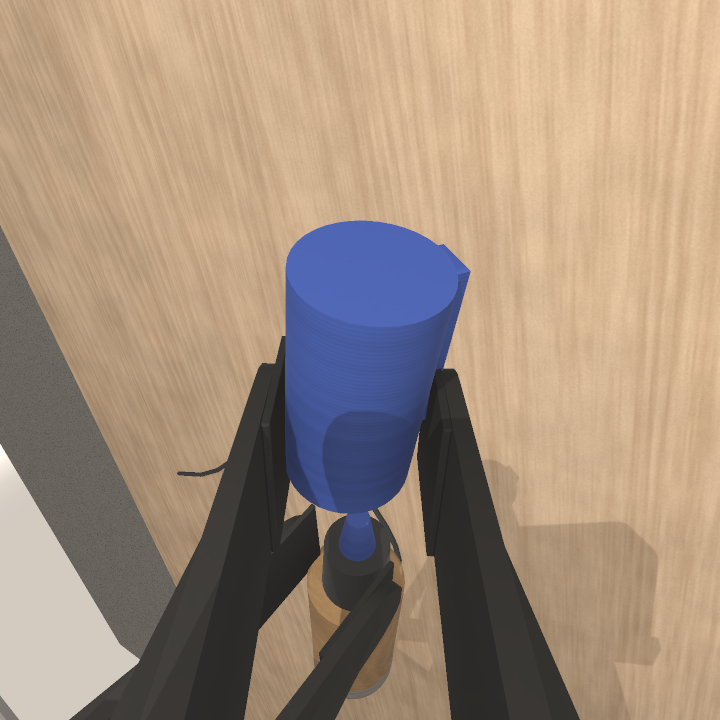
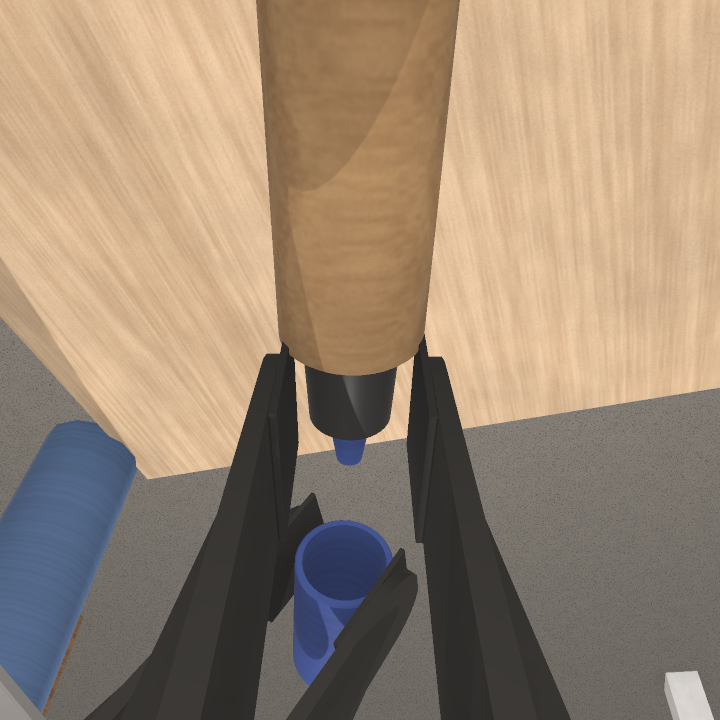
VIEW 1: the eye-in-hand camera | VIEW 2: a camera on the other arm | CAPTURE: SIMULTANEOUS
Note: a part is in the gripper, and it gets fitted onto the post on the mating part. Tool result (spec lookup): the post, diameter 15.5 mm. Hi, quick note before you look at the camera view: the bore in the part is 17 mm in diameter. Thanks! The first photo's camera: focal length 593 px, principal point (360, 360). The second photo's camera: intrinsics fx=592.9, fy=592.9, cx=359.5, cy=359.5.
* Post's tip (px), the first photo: (358, 517)
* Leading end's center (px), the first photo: (347, 459)
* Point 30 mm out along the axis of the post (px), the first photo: (362, 421)
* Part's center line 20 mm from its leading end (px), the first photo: (358, 374)
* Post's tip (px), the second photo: (349, 456)
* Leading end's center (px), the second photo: (344, 560)
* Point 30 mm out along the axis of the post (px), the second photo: (347, 557)
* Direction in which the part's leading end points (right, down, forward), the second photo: [0.08, -0.78, -0.62]
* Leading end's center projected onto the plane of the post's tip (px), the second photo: (345, 474)
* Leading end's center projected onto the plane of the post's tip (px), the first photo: (346, 535)

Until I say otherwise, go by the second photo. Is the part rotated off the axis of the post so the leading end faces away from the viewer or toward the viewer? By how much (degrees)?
3° toward

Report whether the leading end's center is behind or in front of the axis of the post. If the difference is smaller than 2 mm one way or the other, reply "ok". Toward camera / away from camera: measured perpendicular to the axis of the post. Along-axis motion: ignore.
In front

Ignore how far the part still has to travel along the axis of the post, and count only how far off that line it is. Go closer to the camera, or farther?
Farther.

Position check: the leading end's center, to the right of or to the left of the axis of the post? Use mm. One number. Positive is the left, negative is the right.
+1

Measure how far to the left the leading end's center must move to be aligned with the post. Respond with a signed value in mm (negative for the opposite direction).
-1
